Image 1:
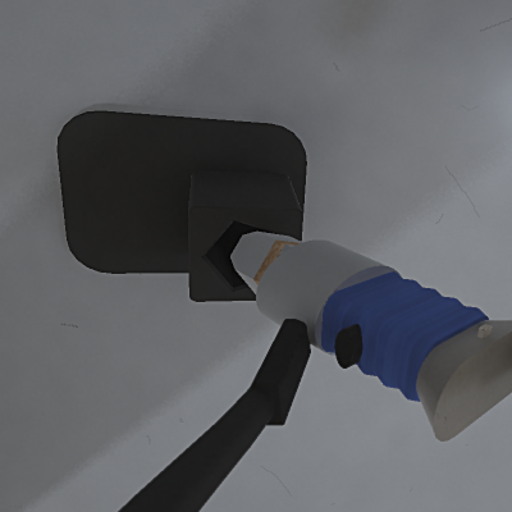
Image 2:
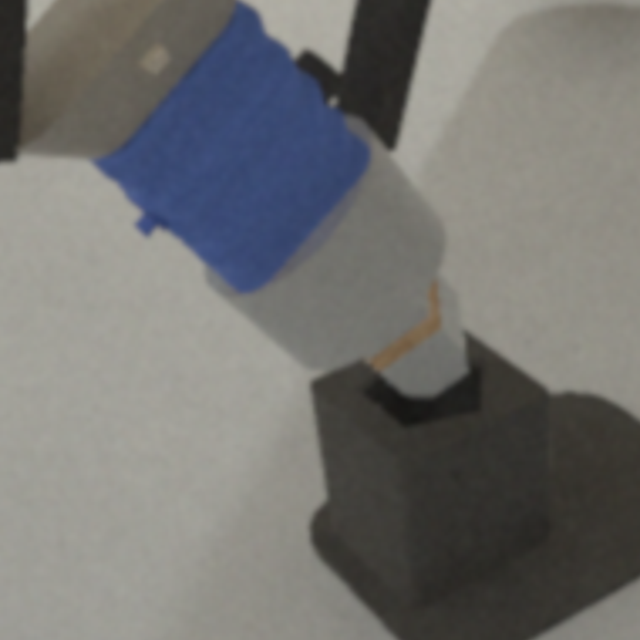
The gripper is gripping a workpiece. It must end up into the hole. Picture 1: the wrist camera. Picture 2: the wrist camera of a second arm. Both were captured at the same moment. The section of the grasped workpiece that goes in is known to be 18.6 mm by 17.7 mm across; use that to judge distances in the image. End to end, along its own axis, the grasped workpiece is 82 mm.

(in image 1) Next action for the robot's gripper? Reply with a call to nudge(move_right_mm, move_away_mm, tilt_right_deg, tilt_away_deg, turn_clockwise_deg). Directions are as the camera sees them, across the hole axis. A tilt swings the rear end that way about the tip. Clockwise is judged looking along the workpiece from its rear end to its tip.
nudge(-0.6, 4.5, -33, -2, 0)
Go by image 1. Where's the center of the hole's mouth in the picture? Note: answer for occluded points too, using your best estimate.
(246, 256)
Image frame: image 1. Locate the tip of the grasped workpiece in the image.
(247, 252)
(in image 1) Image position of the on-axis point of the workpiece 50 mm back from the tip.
(378, 318)
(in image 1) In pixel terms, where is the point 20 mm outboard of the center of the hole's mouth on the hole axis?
(250, 288)
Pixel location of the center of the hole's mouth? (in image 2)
(428, 385)
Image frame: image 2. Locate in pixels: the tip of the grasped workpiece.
(440, 364)
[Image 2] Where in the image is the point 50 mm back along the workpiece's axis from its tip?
(264, 183)
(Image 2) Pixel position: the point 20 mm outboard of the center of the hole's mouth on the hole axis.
(420, 283)
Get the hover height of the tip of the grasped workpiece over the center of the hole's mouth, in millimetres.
6.8 mm
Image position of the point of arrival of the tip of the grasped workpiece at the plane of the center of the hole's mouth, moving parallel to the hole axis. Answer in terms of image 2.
(443, 397)
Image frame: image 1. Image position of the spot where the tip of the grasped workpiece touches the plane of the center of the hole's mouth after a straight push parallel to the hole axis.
(246, 242)
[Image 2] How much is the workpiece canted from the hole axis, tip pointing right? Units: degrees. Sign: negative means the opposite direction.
26
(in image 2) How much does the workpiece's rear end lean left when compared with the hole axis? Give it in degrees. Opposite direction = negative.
26
